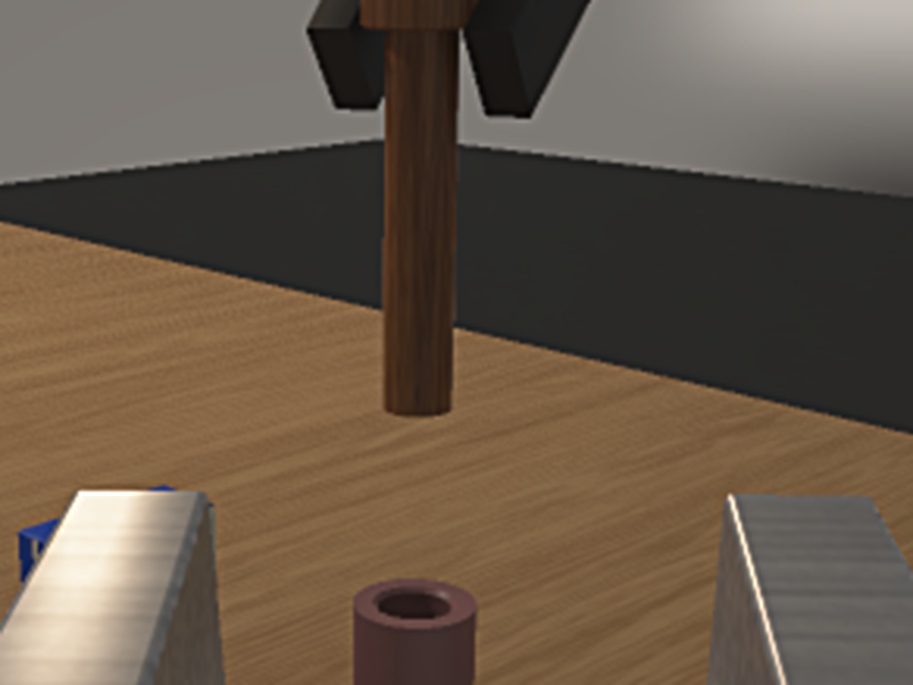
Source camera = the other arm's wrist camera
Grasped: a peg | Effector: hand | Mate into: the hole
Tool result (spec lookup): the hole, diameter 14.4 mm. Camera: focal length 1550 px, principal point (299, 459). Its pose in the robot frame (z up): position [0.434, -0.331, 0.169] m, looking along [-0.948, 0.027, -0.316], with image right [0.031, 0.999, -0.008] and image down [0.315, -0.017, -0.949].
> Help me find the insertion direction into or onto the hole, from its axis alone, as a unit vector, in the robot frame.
[0.00, 0.00, -1.00]
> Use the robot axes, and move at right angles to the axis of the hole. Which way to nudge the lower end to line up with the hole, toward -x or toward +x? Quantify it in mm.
-x, 0.1 mm
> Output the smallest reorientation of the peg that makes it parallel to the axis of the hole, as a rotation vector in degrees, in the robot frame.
[0, 0, 0]
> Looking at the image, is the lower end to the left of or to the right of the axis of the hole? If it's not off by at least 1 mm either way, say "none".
none
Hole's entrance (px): (414, 602)
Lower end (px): (417, 407)
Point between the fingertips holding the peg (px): (417, 72)
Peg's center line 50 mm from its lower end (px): (421, 135)
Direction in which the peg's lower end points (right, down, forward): [0.01, 0.95, 0.31]
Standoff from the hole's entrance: 39.5 mm
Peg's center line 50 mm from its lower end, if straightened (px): (421, 135)
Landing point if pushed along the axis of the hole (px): (413, 602)
